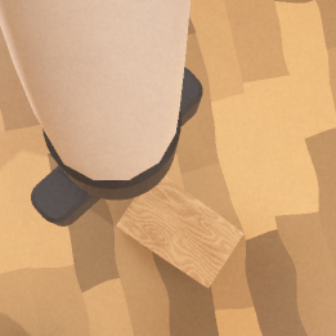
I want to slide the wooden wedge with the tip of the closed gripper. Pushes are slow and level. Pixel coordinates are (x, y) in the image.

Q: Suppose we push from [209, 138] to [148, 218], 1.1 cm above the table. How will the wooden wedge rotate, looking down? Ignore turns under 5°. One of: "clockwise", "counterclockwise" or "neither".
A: counterclockwise
